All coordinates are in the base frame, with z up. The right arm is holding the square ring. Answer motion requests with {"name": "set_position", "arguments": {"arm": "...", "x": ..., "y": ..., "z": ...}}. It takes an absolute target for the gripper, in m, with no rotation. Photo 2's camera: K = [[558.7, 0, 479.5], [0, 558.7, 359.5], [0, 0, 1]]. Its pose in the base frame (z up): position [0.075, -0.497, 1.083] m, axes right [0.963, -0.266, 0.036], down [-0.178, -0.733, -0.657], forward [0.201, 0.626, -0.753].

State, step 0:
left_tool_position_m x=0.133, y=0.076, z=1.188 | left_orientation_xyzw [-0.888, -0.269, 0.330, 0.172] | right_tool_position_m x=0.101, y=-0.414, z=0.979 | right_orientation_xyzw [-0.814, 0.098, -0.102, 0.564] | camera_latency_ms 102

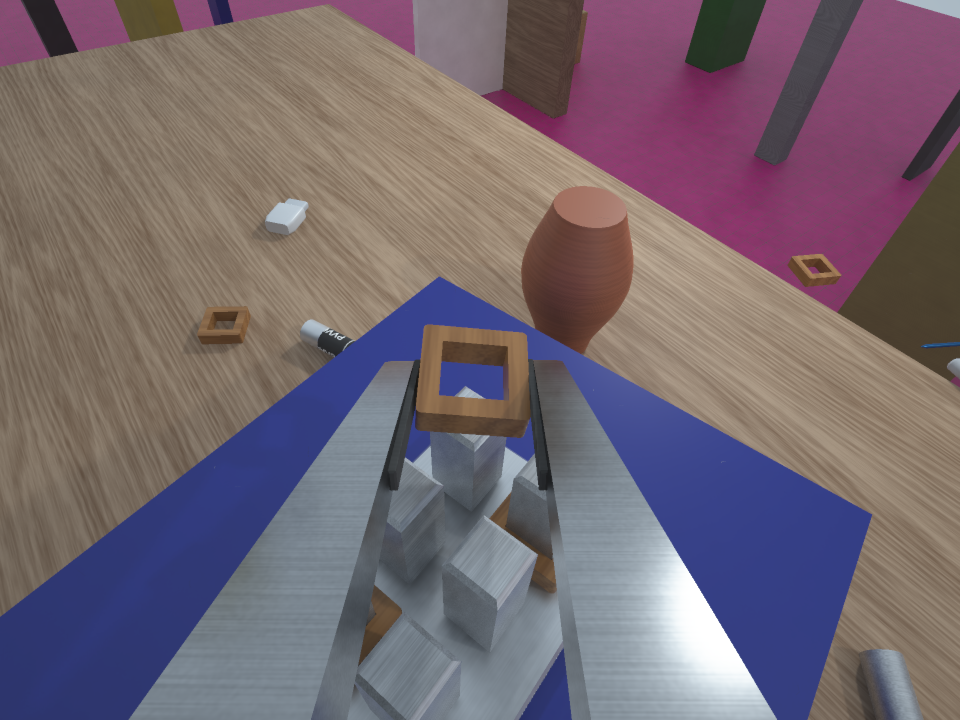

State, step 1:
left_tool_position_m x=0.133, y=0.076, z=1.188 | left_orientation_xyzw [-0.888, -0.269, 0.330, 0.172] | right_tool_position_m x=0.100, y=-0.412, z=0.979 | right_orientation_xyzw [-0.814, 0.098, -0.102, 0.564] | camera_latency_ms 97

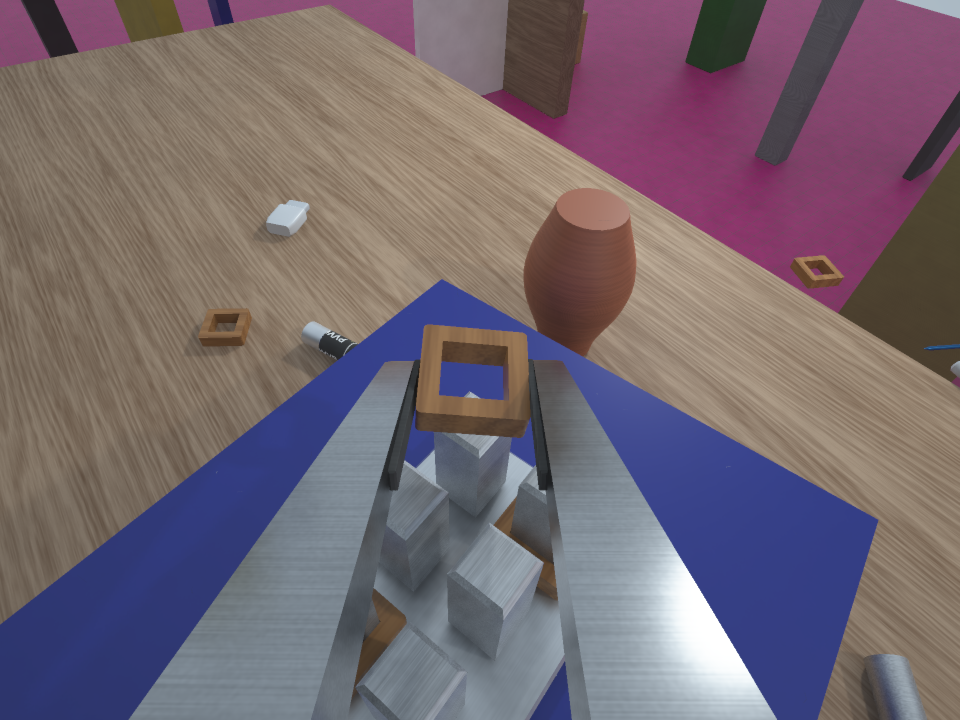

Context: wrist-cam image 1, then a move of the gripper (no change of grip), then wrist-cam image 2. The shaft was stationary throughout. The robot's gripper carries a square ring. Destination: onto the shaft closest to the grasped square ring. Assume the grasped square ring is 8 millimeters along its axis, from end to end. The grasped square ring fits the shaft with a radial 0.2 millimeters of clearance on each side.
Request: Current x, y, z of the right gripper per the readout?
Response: x=0.100, y=-0.412, z=0.979
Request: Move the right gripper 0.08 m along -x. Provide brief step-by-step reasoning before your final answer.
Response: Now at x=0.100, y=-0.412, z=0.979
Move by x=-0.080, y=0.000, z=0.000
x: 0.100 - 0.080 = 0.020
y: -0.412 + 0.000 = -0.412
z: 0.979 + 0.000 = 0.979
=> {"name": "set_position", "arguments": {"arm": "right", "x": 0.020, "y": -0.412, "z": 0.979}}
